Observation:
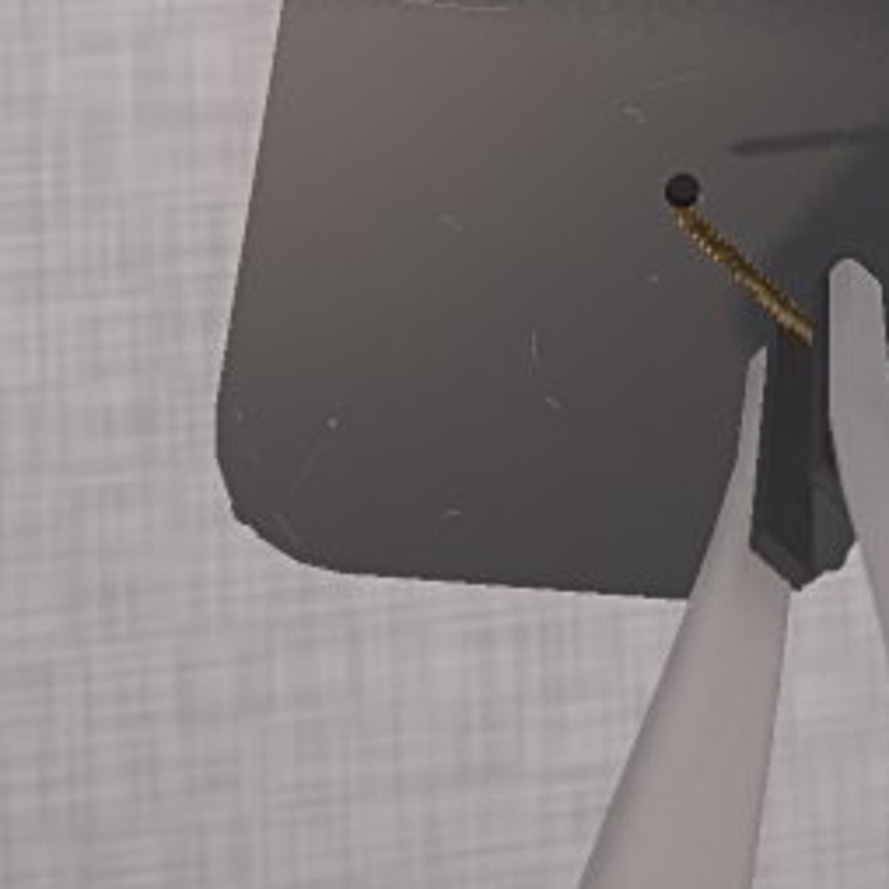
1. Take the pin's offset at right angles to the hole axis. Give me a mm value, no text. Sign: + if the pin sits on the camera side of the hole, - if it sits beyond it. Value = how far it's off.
3.0

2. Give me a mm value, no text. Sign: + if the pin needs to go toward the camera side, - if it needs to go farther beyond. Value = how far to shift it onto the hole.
-3.0

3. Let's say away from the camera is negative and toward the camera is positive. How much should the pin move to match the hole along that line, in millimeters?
-3.0 mm

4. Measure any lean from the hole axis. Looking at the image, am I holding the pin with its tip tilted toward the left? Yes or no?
Yes

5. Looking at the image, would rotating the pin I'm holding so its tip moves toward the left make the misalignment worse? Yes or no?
Yes

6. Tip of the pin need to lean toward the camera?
No
